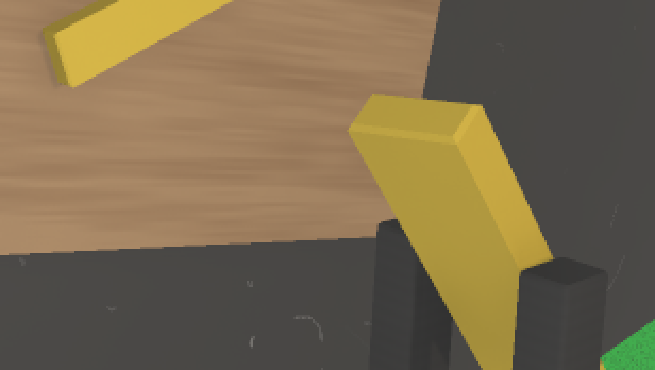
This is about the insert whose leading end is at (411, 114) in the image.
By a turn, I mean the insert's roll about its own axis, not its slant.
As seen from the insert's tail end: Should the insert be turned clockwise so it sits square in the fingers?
no
